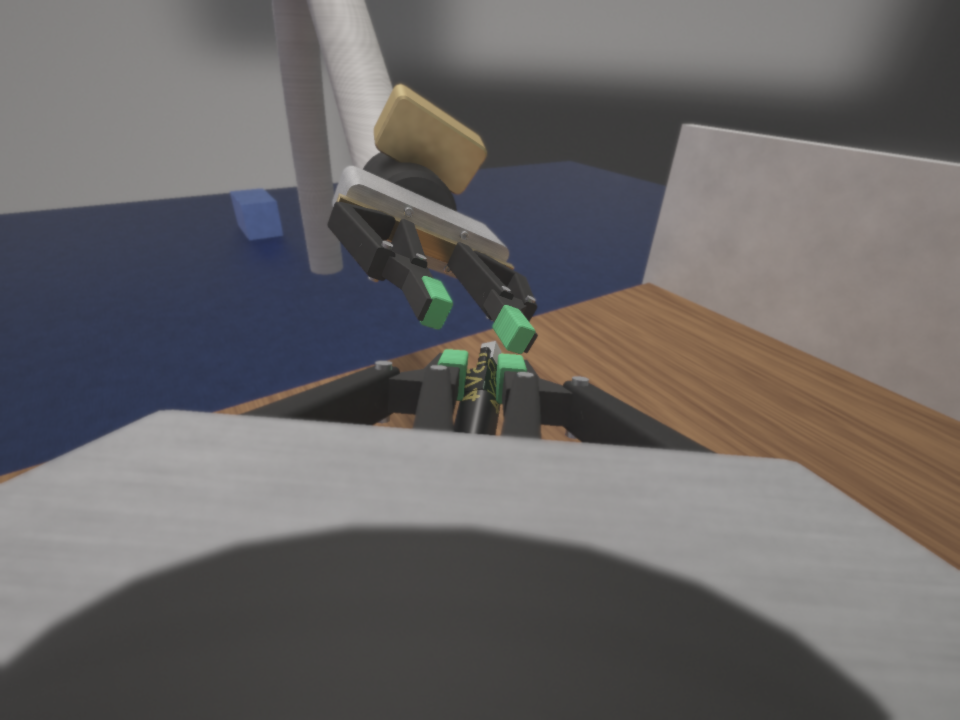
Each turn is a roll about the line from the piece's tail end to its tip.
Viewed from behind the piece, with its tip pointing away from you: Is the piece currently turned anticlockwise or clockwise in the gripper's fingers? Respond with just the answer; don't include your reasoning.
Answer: anticlockwise
